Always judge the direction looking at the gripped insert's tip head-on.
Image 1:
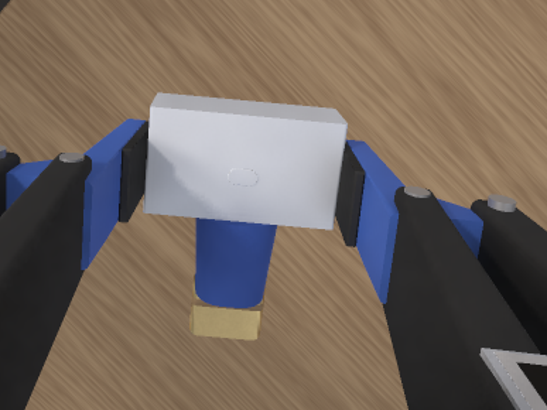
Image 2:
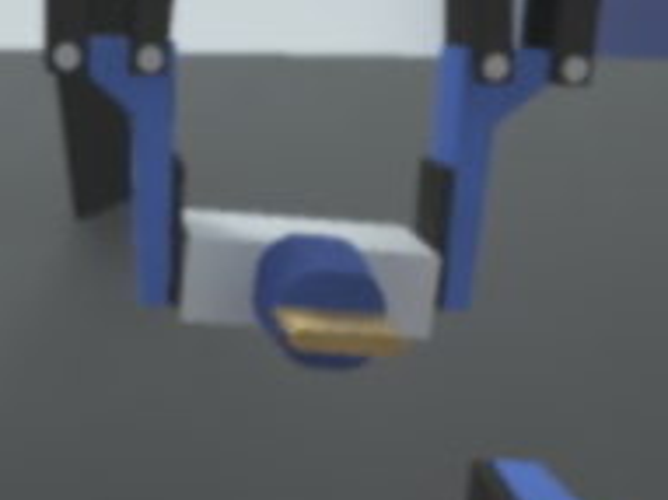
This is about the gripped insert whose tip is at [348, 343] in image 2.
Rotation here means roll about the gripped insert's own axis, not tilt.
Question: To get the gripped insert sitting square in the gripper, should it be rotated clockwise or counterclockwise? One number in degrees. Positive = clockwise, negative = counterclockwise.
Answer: -3

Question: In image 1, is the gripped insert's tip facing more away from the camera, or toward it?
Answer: Away

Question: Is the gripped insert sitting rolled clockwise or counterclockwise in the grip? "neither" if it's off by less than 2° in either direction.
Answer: Clockwise
